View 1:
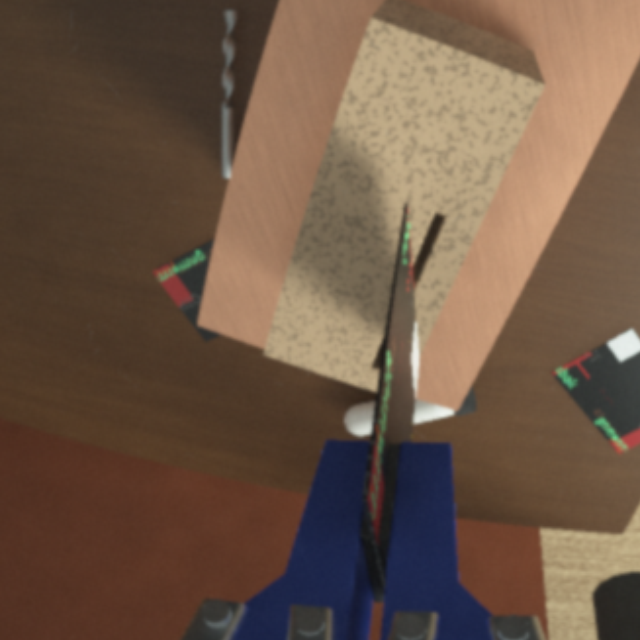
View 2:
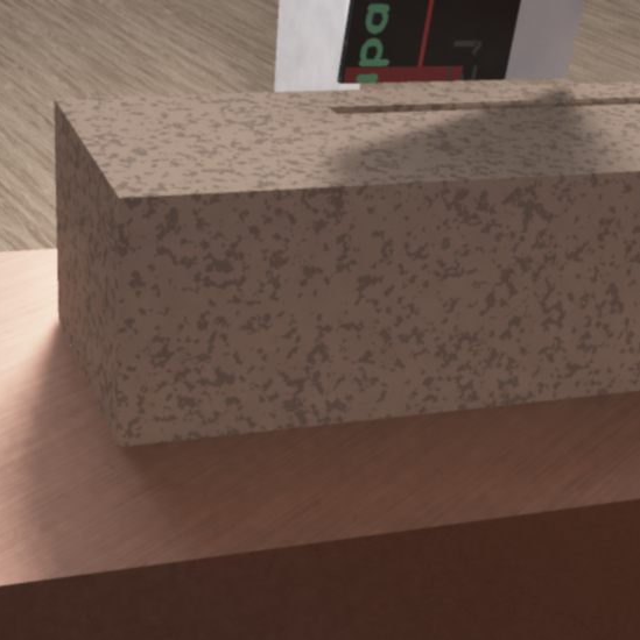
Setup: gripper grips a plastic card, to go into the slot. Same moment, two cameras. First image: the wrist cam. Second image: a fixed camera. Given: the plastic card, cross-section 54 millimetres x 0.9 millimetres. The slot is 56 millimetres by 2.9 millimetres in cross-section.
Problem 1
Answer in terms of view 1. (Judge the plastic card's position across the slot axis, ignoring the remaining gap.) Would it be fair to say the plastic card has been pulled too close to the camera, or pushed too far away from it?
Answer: pulled

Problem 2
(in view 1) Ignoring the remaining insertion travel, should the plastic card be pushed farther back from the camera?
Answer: Yes.

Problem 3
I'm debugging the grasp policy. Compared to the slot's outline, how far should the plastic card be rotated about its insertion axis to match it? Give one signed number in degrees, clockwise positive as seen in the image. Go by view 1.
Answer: 22°

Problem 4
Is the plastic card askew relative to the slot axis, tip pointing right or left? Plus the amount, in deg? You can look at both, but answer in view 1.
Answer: Left, 1°

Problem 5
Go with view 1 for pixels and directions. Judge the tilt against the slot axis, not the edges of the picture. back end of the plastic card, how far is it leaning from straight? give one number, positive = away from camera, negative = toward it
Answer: +6°

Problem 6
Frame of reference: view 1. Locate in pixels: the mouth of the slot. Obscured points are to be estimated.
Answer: (404, 298)

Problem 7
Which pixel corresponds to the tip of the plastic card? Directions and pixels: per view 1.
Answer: (412, 286)

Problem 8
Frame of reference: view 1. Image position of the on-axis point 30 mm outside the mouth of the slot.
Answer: (394, 365)

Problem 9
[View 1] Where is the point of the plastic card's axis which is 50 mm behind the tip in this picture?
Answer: (396, 431)

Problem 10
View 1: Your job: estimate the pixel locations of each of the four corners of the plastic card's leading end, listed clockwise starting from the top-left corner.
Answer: (404, 206), (408, 206), (418, 354), (415, 354)

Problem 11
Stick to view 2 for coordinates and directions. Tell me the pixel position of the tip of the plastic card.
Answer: (460, 80)

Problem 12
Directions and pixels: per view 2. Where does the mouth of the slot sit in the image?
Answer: (495, 105)

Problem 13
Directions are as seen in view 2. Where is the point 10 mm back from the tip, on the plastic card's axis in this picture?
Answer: (472, 17)

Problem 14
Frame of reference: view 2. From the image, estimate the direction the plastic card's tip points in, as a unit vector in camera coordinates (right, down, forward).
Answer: [-0.16, 0.90, 0.42]

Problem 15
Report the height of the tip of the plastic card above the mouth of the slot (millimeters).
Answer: 4.2 mm

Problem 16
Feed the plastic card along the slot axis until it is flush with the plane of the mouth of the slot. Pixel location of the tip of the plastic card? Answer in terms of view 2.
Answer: (457, 106)

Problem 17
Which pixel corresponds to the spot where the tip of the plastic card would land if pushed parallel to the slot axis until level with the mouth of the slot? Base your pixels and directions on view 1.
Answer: (413, 278)

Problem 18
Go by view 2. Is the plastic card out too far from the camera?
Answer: No
